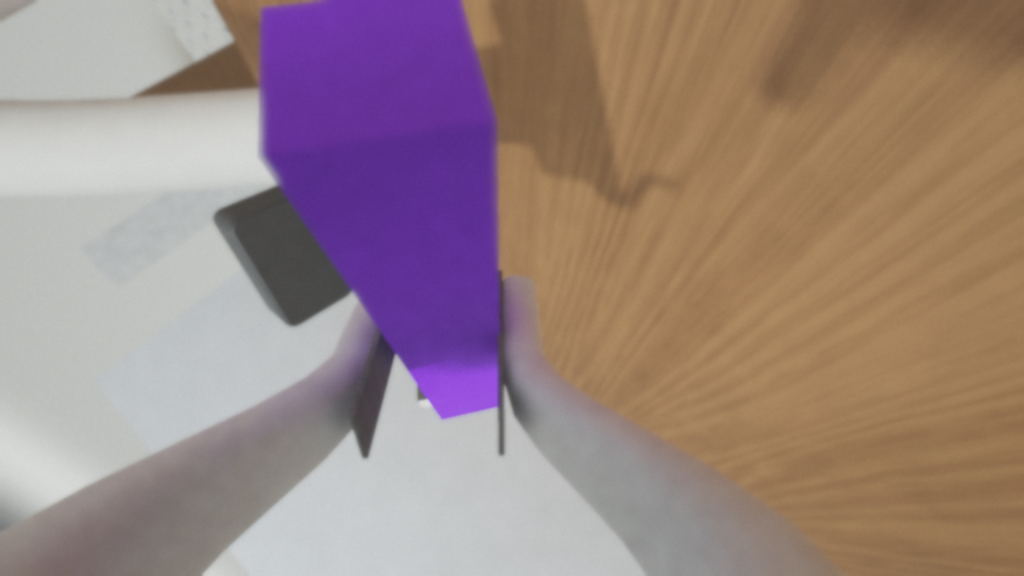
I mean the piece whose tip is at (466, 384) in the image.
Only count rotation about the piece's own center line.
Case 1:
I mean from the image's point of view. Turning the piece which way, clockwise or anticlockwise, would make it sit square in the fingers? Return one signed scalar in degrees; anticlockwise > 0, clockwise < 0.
-12

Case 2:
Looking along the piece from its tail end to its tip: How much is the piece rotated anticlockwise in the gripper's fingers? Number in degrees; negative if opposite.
12

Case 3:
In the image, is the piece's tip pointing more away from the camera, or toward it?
Away
